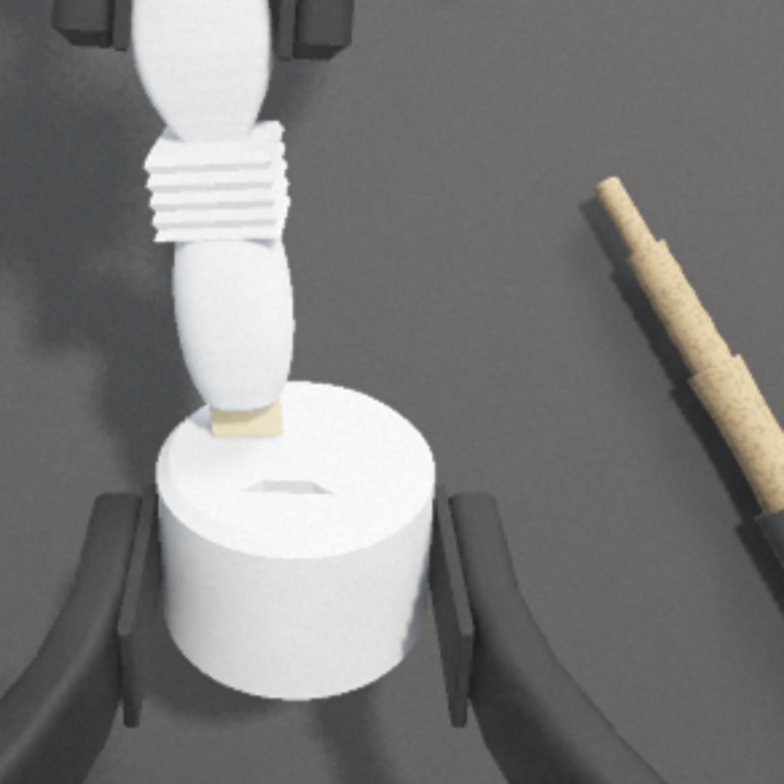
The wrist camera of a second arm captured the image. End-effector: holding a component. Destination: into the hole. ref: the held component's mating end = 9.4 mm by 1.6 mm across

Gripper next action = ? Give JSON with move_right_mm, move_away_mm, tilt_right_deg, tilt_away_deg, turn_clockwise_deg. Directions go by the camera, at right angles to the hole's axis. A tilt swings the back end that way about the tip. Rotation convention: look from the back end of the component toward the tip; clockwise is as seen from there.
{"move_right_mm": 4.6, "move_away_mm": -9.9, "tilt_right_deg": 5, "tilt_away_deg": 0, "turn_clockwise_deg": -3}
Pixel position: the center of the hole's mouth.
[286, 485]
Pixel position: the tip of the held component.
[249, 432]
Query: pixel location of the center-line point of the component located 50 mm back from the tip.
[205, 63]
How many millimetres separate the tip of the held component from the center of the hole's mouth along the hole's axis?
0.9 mm
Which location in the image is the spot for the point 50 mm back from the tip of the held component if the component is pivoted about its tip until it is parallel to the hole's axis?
[243, 61]
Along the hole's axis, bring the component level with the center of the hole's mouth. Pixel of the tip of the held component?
[249, 438]
